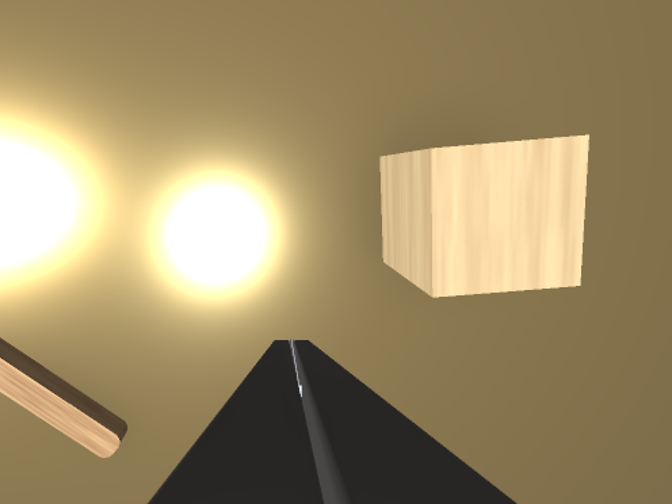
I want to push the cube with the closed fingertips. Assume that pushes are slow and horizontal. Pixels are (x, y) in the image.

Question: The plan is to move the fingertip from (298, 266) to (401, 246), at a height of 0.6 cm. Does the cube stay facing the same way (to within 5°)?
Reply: No.
